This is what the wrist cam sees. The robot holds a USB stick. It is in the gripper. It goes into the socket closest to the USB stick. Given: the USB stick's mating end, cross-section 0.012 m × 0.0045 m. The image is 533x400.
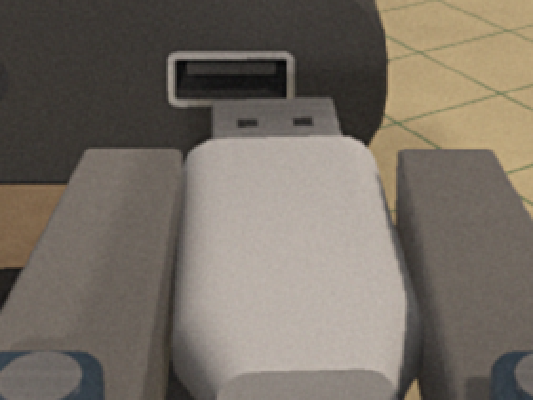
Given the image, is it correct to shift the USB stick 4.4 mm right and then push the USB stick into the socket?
No. That move goes the wrong way. Swing the USB stick's tail end 2.3° left, pivoting on its tip. Shift the USB stick 4.4 mm left. Then push it straight in.
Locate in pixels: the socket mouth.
(230,79)
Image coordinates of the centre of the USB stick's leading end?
(272,118)
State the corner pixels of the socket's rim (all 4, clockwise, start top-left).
(173,58), (287,58), (287,99), (174,100)
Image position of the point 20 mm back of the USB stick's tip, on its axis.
(284,220)
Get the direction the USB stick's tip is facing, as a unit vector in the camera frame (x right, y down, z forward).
[-0.05, -0.24, 0.97]
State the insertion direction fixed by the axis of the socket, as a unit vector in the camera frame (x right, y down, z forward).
[-0.01, -0.24, 0.97]
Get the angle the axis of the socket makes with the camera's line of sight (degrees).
22.9
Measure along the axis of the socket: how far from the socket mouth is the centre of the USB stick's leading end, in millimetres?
10.4 mm
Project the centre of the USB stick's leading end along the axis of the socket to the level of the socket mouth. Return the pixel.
(271,78)
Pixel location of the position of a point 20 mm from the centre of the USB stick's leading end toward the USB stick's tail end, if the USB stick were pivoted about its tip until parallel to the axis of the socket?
(274,221)
